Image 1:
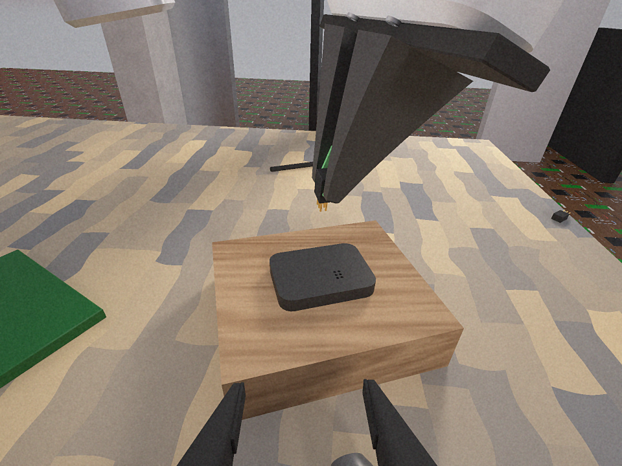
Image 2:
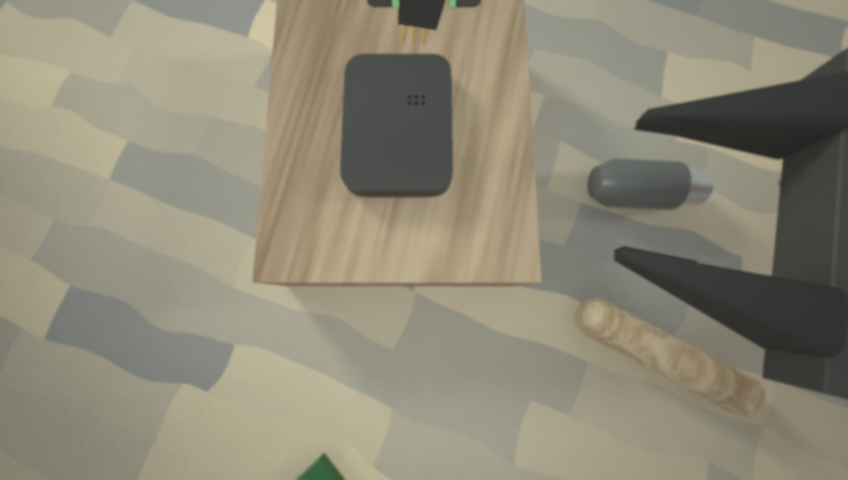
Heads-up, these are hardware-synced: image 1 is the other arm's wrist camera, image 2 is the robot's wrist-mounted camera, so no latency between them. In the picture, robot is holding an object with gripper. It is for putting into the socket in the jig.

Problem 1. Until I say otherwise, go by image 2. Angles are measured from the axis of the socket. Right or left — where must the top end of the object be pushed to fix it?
It must be pushed to the left.

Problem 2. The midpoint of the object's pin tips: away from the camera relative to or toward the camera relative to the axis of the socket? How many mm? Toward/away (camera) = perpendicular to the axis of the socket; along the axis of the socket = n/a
toward, 12.0 mm

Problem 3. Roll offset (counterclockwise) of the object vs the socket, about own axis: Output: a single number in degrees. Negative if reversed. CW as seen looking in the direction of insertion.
0

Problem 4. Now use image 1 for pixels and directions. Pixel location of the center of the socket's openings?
(338, 274)

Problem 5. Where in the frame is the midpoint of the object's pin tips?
(321, 207)

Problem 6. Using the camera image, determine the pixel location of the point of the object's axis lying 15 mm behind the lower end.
(324, 181)

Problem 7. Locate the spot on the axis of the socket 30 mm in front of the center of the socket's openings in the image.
(342, 230)

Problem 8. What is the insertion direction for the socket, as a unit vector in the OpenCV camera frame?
[-0.03, 0.83, 0.56]

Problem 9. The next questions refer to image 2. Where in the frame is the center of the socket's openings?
(416, 99)

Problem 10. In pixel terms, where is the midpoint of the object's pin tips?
(412, 36)

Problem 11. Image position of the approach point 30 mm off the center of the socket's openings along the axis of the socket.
(414, 39)

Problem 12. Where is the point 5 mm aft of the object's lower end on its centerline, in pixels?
(416, 20)

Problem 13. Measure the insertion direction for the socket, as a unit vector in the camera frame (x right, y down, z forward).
[0.00, 0.18, 0.98]

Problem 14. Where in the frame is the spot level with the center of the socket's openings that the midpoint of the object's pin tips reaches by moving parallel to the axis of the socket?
(416, 129)

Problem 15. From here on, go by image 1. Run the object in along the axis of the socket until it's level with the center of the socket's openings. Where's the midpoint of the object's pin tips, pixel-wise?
(317, 278)

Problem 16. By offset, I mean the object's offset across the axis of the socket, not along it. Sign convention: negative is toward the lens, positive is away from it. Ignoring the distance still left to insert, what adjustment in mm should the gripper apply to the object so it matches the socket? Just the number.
4.4

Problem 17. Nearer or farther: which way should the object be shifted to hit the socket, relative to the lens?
Farther
